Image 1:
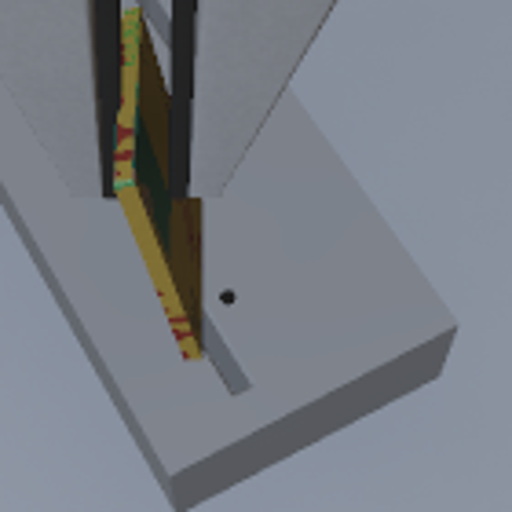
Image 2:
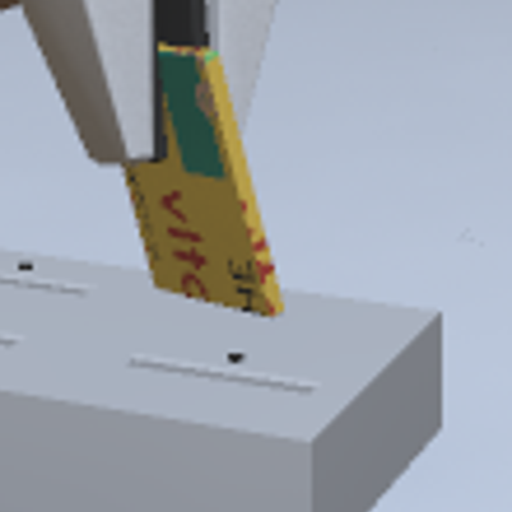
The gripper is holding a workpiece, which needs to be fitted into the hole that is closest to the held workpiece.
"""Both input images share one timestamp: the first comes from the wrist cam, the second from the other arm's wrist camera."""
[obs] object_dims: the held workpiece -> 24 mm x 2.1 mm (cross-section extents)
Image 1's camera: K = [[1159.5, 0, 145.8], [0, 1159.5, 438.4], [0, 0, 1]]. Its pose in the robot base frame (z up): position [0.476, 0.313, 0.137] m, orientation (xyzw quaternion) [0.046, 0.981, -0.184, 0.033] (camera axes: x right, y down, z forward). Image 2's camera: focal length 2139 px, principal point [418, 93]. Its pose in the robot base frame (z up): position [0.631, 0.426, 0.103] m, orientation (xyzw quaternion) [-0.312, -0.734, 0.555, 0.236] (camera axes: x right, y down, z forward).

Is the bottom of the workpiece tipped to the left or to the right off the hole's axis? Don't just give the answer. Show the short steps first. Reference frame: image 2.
Bottom at [218, 300]
20 mm back along its center line: [176, 144]
If it were straight, that would be at [213, 139]
The difference has a component of 37.2 px to the left
At about 8.62 px/mm, that's 37.2 / 8.62 = 4.3 mm
Its rear end leans asin(4.3 / 20) = 12° that way, so its bottom points to the right
=> Right

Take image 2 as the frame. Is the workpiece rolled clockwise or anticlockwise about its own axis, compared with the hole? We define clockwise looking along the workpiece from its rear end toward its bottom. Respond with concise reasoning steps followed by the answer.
Across its bottom, its midline runs from [211, 303] to [225, 296]
Matched to the hole, that would run from [214, 303] to [221, 296]
So it's rolled about 28° clockwise
=> Clockwise

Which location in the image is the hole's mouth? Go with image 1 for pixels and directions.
[197, 313]

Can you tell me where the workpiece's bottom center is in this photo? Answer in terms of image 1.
[194, 279]

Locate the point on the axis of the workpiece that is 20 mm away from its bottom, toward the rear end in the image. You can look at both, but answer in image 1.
[155, 170]

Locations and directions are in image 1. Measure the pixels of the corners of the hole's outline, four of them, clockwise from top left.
[145, 247], [161, 239], [251, 383], [234, 392]

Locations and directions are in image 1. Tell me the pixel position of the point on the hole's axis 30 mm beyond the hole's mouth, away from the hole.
[185, 184]

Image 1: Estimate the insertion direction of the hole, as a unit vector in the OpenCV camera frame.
[0.08, 0.36, 0.93]

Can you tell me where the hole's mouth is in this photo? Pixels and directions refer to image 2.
[219, 372]

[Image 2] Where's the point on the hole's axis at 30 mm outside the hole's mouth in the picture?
[212, 134]

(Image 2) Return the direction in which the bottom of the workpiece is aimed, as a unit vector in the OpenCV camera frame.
[0.22, 0.94, 0.27]

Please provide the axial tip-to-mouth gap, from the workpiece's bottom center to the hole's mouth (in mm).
9.4

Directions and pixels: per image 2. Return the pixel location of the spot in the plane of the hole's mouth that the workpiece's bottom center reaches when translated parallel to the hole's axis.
[220, 373]

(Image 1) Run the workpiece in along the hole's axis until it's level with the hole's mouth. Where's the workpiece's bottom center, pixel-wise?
[197, 314]
